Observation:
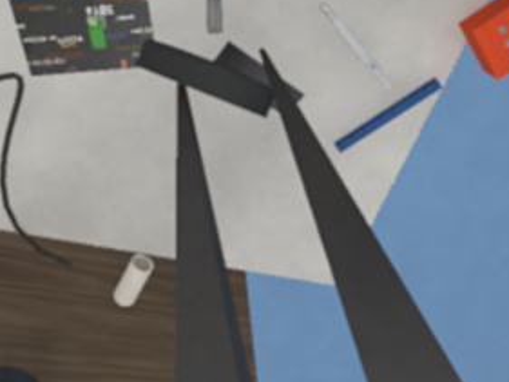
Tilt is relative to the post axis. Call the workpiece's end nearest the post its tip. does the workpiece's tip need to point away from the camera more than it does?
yes
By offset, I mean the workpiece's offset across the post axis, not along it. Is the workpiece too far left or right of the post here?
left
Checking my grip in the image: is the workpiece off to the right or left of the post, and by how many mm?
Left, 1.5 mm
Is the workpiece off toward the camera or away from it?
away
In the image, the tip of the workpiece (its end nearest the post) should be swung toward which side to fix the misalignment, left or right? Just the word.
left
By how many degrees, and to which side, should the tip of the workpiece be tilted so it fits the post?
23° to the left
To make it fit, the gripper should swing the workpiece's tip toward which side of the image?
Left
